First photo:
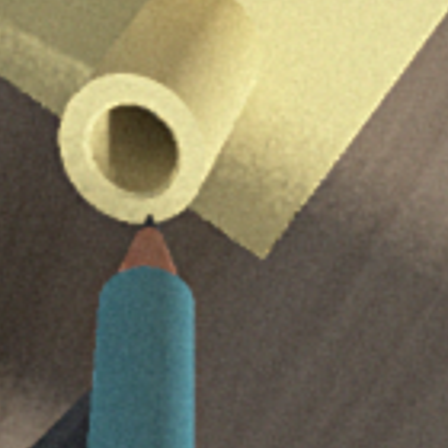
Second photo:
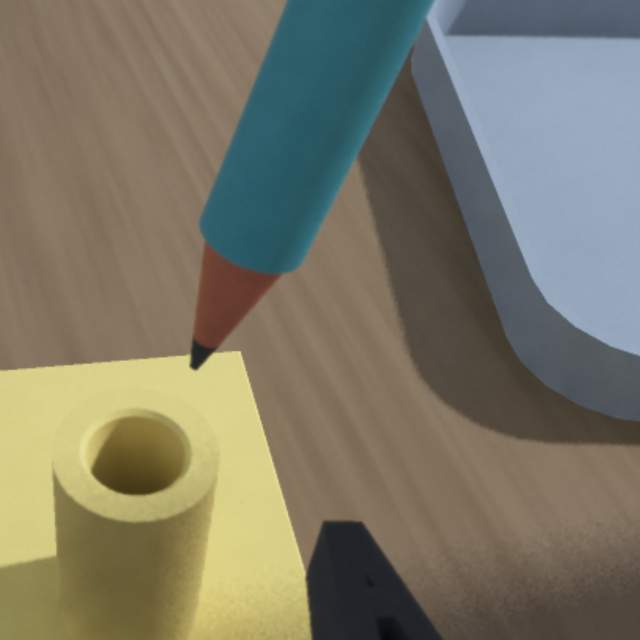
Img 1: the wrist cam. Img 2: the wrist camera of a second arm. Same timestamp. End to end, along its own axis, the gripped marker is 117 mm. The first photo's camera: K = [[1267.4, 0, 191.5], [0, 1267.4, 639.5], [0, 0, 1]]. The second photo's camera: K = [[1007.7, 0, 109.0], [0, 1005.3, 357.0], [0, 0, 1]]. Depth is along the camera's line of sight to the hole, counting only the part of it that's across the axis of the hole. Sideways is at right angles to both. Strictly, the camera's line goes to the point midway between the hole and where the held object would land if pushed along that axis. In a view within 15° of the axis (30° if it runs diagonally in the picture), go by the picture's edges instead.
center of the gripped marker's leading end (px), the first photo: [149, 218]
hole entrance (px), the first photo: [131, 151]
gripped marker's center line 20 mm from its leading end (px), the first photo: [146, 305]
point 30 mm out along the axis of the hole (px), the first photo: [68, 248]
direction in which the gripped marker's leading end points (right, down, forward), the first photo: [0.00, -0.77, 0.63]
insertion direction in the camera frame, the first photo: [0.24, -0.69, 0.69]
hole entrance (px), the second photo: [135, 451]
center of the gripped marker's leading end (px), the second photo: [194, 366]
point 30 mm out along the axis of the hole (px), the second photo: [143, 284]
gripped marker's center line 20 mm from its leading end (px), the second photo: [251, 239]
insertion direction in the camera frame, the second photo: [-0.01, 0.68, 0.73]
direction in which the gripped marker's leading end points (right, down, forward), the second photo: [-0.26, 0.71, 0.66]
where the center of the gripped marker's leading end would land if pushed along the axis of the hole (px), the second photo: [186, 439]
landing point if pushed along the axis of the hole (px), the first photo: [175, 173]
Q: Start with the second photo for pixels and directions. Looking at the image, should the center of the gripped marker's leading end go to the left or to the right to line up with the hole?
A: left
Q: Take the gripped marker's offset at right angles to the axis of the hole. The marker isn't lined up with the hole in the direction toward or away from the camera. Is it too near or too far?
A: Too far
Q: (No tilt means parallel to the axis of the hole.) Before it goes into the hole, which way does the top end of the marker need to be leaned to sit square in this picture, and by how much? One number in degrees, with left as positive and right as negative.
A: 14°
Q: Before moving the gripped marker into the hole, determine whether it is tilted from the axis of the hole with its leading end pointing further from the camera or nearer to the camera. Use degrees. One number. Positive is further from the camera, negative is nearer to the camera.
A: -5
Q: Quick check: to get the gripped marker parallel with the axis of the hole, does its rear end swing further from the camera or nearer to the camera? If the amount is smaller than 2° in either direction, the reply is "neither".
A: nearer
